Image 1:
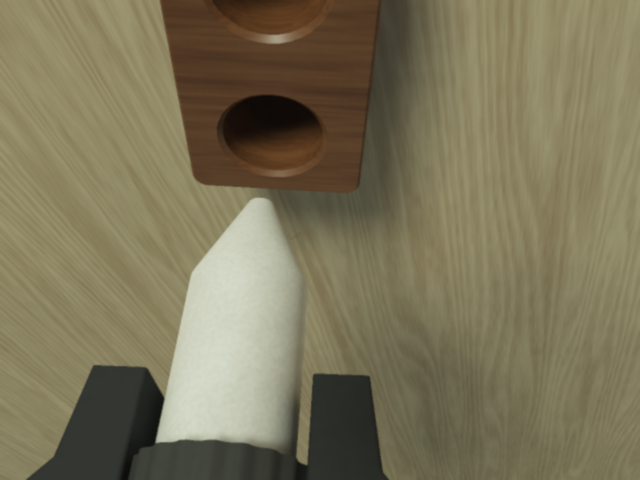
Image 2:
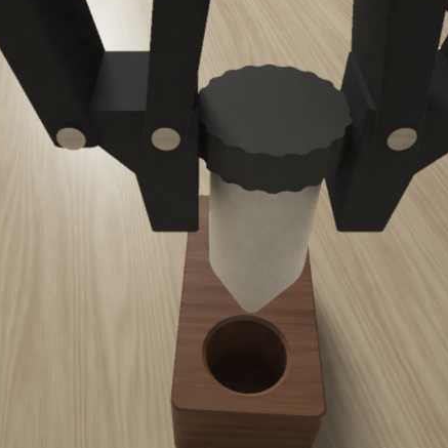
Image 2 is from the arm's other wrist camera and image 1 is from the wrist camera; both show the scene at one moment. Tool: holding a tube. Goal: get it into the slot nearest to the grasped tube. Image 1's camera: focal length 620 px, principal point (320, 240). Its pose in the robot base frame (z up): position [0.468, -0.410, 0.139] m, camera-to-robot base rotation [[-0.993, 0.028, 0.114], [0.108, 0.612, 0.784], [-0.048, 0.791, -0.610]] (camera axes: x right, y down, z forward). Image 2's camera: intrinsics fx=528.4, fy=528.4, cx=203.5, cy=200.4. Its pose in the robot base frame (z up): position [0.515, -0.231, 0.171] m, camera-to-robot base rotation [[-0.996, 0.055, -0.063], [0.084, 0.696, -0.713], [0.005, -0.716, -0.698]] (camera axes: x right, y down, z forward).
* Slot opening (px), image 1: (272, 138)
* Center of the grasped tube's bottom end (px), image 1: (261, 206)
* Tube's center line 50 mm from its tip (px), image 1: (228, 438)
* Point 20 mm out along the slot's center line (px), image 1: (263, 201)
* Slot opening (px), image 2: (246, 352)
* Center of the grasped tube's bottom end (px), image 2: (251, 303)
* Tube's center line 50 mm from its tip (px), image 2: (266, 162)
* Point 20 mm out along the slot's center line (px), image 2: (251, 314)
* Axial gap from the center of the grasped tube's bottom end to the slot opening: 22.8 mm
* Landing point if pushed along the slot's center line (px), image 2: (245, 347)
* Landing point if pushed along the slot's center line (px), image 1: (271, 133)

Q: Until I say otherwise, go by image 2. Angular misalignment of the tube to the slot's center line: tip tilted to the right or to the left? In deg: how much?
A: 0°

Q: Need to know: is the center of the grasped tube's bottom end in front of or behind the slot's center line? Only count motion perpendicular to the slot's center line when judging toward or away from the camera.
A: Behind

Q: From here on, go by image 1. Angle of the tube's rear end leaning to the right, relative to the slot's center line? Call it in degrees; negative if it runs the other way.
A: 0
